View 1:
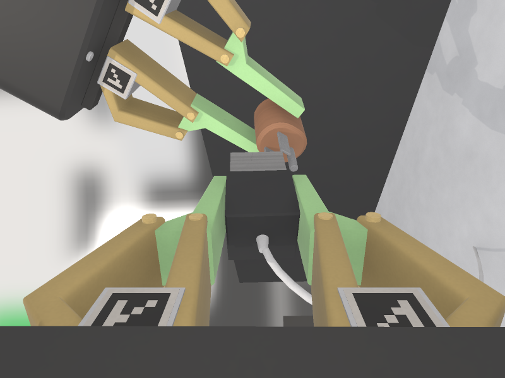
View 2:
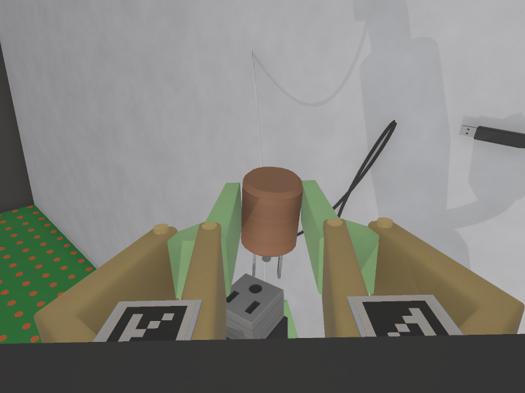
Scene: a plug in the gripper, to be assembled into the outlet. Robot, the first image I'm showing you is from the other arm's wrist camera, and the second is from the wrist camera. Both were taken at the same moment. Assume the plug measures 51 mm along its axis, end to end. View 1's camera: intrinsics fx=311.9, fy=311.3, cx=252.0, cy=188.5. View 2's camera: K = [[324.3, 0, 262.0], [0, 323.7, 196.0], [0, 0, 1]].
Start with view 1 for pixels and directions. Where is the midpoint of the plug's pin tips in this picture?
[285, 164]
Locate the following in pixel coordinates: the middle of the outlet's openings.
[256, 170]
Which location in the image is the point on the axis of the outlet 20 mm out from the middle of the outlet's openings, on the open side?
[254, 151]
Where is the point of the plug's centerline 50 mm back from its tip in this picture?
[276, 116]
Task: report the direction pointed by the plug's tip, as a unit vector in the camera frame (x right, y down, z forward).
[0.05, 0.70, -0.71]
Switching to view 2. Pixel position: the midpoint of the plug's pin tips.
[266, 267]
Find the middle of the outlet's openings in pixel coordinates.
[248, 295]
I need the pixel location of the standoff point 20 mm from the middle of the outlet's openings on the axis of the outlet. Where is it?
[246, 261]
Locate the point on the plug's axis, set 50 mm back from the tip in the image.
[273, 180]
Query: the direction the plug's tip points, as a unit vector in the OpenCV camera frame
[-0.05, 0.87, 0.48]
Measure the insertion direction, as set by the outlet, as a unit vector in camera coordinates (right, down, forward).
[0.03, 0.91, 0.42]
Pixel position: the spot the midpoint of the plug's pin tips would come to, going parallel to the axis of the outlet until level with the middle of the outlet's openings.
[266, 276]
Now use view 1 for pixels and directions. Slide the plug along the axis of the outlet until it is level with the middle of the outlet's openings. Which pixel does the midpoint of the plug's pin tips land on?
[287, 171]
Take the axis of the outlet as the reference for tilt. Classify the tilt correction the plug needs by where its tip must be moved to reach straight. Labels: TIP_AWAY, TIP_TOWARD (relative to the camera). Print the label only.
TIP_TOWARD
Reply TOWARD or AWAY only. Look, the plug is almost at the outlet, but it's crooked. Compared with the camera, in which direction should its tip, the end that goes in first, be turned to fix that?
TOWARD
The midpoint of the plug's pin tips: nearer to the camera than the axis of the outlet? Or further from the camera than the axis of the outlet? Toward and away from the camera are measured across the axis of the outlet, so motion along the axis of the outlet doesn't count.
Further
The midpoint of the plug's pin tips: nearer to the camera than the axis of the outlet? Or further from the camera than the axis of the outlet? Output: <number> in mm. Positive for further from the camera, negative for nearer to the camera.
3.3
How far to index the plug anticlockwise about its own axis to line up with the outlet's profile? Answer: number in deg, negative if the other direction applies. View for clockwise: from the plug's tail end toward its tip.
-34.2
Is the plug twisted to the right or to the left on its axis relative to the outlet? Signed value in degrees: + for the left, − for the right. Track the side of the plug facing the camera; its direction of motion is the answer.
-34.2
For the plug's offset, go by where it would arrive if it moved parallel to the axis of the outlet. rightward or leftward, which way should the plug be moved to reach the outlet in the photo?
leftward
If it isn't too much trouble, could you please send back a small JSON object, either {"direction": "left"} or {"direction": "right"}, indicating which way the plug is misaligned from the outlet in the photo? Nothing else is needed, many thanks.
{"direction": "right"}
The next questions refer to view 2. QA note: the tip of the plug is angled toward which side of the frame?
Left
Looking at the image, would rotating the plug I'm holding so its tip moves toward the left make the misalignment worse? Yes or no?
Yes
